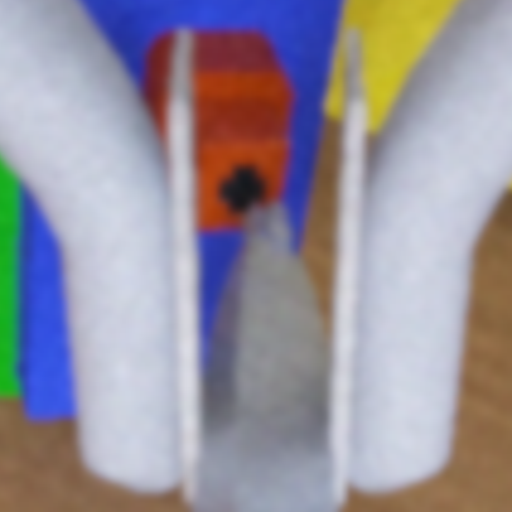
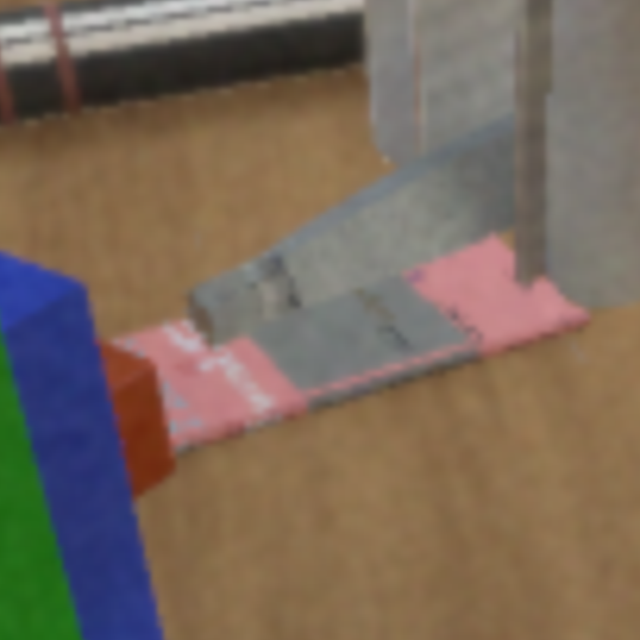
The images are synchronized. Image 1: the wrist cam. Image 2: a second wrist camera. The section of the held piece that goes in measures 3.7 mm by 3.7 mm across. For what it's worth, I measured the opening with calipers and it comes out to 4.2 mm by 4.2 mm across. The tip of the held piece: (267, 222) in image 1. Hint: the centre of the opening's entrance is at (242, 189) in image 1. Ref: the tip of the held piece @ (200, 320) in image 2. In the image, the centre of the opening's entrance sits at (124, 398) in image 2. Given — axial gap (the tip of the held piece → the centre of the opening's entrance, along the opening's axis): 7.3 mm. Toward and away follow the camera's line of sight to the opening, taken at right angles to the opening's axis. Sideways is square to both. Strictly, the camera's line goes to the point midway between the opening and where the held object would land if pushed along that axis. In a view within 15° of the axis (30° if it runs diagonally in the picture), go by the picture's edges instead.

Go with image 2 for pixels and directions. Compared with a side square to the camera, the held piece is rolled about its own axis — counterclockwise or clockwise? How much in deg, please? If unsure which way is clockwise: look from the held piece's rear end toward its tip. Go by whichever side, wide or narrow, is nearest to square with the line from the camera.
Hard to tell from this view: probably between 6.0° clockwise and 39.0° counterclockwise. A closer look or another angle would help.

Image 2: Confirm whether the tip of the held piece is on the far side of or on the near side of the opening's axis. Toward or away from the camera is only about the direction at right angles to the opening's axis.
near side

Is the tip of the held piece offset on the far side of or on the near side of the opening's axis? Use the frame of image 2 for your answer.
near side

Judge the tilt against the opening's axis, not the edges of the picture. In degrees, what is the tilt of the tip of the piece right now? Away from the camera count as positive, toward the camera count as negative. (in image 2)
+15.5°

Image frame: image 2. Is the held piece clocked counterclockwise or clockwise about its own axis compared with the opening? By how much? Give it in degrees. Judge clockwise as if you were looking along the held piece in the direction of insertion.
Hard to tell from this view: somewhere between 35.0° clockwise and 5.0° clockwise. I'd look again from closer, or from another side.

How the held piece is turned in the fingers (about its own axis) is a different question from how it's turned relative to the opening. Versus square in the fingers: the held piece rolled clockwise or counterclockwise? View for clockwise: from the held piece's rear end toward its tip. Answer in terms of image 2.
clockwise
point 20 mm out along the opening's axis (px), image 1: (303, 341)
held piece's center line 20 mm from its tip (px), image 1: (266, 361)
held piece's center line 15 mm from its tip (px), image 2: (390, 228)
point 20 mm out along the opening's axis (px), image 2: (331, 266)
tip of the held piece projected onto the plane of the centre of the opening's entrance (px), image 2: (118, 371)
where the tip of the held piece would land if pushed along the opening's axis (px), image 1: (245, 168)

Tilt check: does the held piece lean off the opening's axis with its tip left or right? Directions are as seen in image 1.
right

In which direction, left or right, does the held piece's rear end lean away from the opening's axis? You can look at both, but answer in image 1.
left
